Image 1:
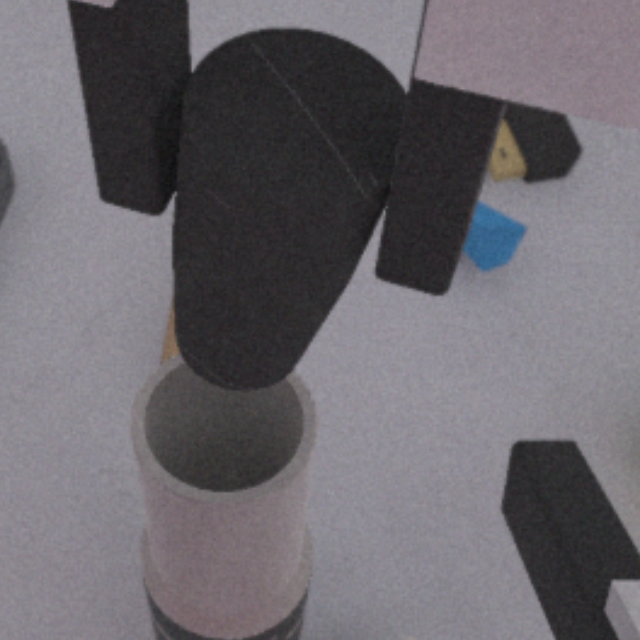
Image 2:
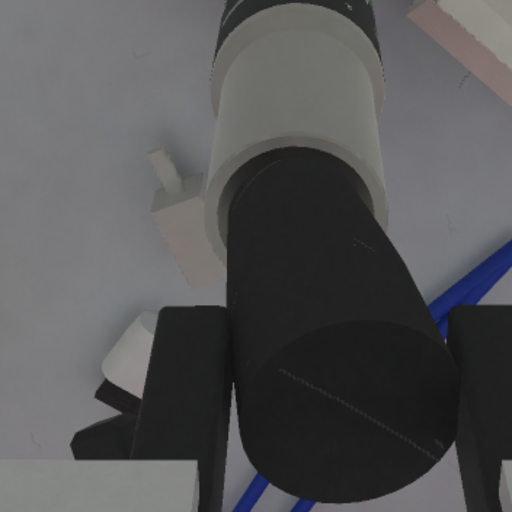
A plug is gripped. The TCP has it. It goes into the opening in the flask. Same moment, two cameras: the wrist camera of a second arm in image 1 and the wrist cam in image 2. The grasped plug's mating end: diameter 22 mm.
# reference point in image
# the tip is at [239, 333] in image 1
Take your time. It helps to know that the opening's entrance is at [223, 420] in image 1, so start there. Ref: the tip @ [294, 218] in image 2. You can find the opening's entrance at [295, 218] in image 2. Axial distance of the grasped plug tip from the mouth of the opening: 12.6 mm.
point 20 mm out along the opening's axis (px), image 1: [222, 341]
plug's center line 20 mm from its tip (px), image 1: [263, 246]
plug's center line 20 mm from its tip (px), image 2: [317, 298]
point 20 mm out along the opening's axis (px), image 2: [294, 290]
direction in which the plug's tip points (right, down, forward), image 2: [-0.12, -0.51, 0.85]
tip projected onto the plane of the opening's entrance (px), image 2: [294, 176]
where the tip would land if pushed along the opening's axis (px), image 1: [239, 382]

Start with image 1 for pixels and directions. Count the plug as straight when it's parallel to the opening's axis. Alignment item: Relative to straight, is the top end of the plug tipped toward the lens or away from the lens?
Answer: The top end is tipped 4° toward the lens.

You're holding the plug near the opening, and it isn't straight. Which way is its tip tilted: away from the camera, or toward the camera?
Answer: away

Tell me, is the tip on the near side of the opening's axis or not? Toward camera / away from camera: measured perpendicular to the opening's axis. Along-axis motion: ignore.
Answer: no

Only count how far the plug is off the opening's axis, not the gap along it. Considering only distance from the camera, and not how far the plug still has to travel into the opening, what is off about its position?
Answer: It is too far from the camera

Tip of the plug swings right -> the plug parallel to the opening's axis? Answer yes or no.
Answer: yes

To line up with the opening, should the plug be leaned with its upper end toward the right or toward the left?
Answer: Its upper end should be leaned toward the left.

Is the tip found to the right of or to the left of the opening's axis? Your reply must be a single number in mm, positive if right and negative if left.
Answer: 2.3

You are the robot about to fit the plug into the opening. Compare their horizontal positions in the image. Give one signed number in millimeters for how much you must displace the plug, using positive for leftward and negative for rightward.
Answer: +2.3 mm

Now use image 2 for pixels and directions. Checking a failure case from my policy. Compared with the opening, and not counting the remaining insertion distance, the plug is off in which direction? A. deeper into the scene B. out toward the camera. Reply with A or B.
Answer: B

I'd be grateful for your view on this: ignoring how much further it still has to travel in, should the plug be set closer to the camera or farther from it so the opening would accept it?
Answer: farther

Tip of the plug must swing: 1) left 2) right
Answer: 2

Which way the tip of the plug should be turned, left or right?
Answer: It should be turned to the right.
